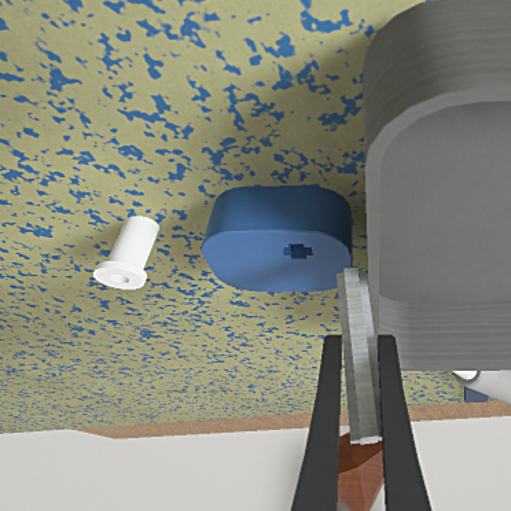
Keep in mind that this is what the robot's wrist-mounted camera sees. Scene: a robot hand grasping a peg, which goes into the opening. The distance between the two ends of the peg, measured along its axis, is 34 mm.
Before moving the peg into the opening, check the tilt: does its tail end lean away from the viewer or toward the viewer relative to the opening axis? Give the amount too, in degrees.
1° toward
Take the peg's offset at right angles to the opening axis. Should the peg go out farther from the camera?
Yes
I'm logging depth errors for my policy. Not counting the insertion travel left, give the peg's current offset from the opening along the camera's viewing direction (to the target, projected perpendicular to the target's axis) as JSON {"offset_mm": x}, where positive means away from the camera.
{"offset_mm": -3.8}
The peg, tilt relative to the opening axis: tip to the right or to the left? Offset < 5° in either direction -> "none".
Left
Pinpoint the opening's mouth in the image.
(297, 251)
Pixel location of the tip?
(351, 275)
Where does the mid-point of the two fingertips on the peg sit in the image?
(359, 339)
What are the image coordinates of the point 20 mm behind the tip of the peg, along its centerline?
(360, 362)
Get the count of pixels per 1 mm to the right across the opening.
3.7
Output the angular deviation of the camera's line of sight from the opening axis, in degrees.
61
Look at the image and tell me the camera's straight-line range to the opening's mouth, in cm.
11.2 cm
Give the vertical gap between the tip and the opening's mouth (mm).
7.9
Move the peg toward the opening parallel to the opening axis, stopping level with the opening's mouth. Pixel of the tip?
(351, 246)
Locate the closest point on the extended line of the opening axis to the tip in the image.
(294, 279)
